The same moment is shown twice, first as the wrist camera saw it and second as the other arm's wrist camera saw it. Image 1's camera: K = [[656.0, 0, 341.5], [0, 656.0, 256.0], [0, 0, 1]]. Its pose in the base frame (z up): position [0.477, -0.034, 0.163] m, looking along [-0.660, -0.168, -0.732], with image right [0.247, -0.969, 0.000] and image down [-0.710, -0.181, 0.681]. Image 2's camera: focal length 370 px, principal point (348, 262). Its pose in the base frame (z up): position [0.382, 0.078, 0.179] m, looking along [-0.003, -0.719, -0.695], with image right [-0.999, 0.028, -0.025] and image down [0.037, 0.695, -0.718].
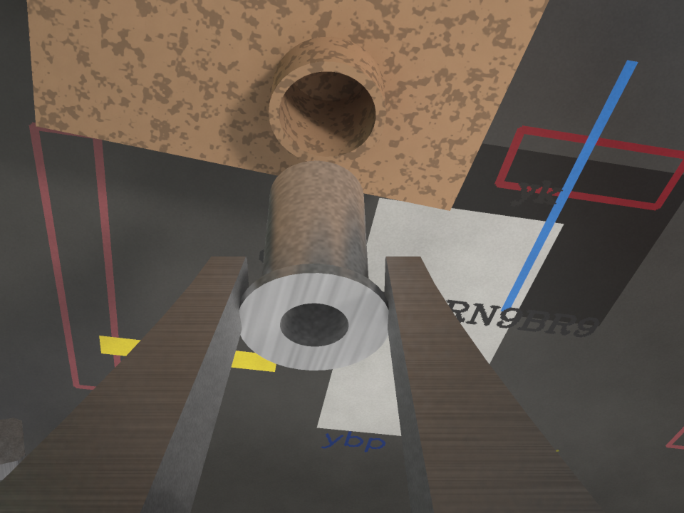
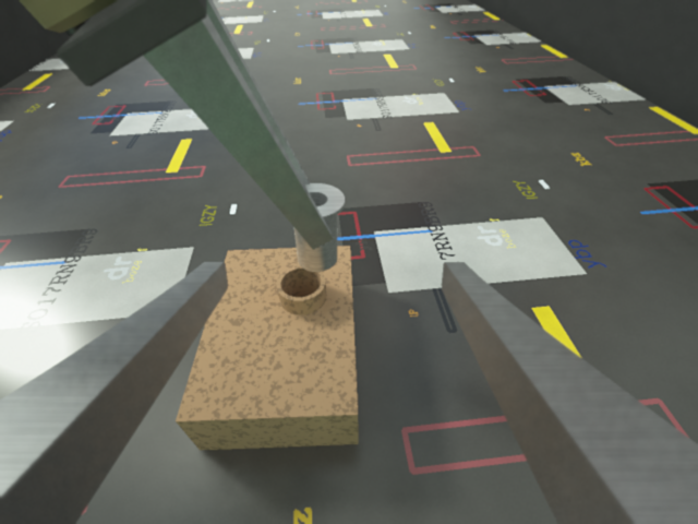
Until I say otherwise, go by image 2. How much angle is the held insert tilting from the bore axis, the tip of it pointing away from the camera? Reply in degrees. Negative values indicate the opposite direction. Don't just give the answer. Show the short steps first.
If it were straight, the held insert would be seen about 47° from end-on
It's seen about 48° from end-on
Its back end leans 48 - 47 = 1° further from the camera, so its tip points nearer to the camera
Answer: -1
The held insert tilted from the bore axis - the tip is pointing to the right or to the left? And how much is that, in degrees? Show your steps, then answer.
Tip at (317, 258)
30 mm back along its center line: (314, 204)
If it were straight, that would be at (311, 205)
The difference has a component of 2.7 px to the right
At about 2.39 px/mm, that's 2.7 / 2.39 = 1.1 mm
Its back end leans asin(1.1 / 30) = 2° that way, so its tip points to the left
Answer: Left, 2 degrees
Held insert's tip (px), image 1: (316, 198)
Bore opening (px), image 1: (327, 116)
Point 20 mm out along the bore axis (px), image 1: (325, 172)
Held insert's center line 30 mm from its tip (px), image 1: (314, 312)
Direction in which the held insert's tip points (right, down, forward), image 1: [-0.01, -0.71, 0.71]
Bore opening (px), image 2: (301, 282)
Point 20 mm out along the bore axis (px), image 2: (296, 252)
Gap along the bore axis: 15.8 mm
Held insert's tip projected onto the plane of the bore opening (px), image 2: (320, 280)
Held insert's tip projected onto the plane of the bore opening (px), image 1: (318, 154)
